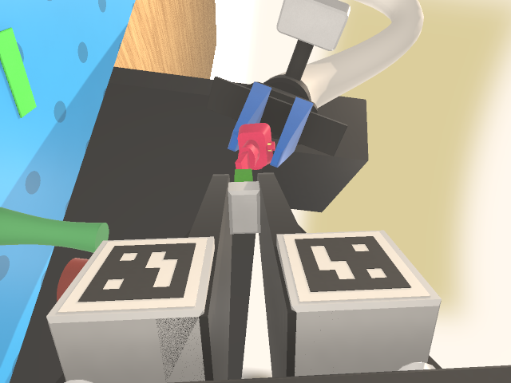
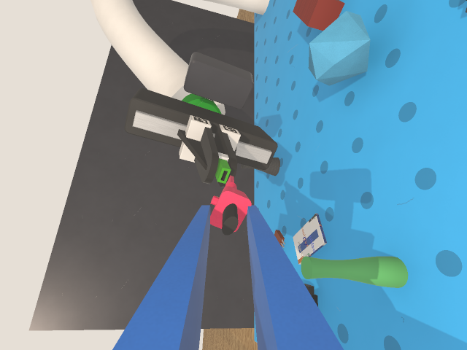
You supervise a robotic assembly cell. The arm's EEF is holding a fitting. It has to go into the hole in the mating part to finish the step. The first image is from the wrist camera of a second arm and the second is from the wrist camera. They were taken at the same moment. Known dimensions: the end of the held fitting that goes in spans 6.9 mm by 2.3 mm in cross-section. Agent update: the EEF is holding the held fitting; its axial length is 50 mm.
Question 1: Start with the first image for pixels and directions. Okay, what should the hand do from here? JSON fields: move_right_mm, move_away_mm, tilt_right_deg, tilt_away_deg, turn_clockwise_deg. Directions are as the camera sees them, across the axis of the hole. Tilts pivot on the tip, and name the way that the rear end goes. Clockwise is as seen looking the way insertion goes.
{"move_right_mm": 1.5, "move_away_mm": 1.5, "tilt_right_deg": -12, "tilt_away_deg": 1, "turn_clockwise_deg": -5}
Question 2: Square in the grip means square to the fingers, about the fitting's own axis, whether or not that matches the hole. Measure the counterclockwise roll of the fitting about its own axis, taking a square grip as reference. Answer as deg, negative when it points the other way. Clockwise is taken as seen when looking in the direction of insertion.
-25
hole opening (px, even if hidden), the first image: (243, 183)
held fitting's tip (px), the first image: (239, 171)
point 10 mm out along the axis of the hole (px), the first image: (243, 173)
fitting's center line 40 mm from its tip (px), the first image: (256, 143)
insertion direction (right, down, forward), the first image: [0.04, 0.36, -0.93]
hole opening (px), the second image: (224, 175)
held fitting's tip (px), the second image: (229, 180)
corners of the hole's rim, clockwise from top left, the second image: (224, 170), (227, 171), (224, 181), (220, 180)
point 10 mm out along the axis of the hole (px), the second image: (227, 183)
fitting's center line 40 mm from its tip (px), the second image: (229, 214)
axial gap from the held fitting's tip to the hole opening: 0.0087 m
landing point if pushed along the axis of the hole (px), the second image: (227, 174)
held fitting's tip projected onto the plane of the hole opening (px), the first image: (239, 179)
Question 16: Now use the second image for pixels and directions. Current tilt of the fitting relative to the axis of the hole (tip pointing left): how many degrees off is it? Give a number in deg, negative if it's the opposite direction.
-9
